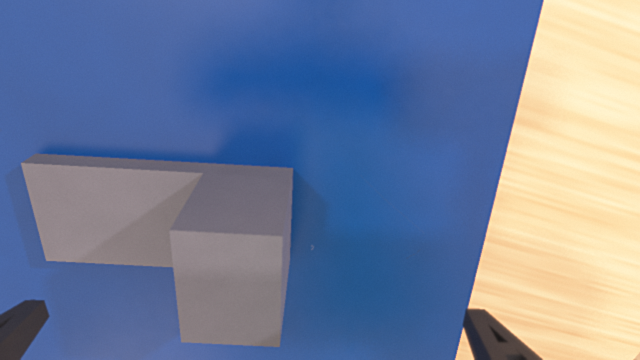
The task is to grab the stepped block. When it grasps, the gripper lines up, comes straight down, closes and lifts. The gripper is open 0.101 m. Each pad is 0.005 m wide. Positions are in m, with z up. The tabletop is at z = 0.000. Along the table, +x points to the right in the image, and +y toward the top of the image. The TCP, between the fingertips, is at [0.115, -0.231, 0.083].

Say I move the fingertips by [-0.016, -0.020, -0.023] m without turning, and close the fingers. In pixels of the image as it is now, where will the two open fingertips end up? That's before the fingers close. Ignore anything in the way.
[55, 307] and [382, 313]

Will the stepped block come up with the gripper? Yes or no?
No
